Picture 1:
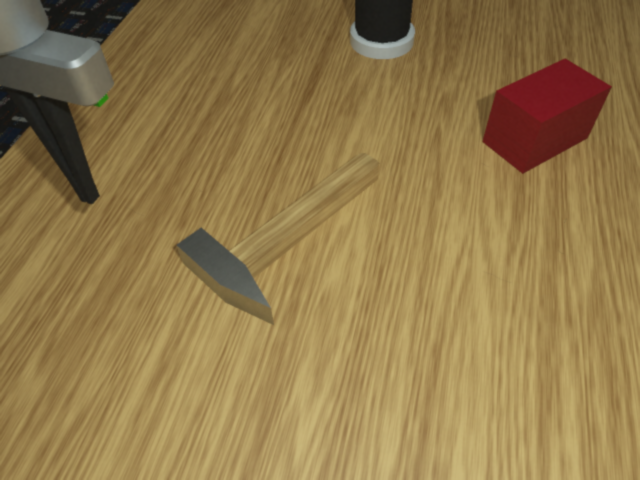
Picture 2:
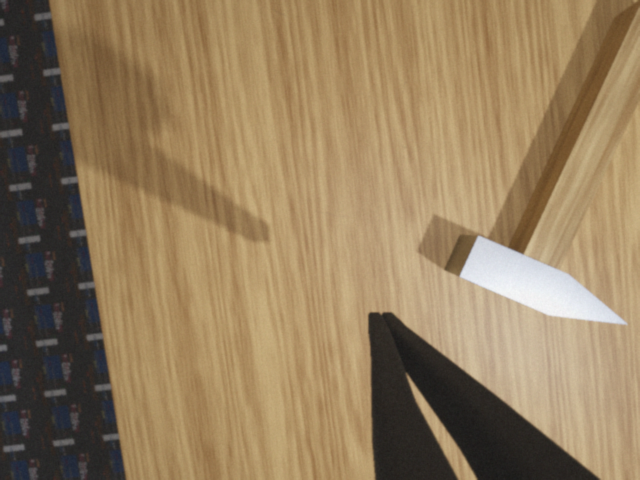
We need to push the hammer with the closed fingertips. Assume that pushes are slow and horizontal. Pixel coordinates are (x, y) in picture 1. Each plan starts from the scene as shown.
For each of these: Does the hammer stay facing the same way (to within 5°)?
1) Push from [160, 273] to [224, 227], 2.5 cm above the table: No.
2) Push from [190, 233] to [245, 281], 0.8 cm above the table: Yes.
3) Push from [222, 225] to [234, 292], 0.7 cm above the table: Yes.
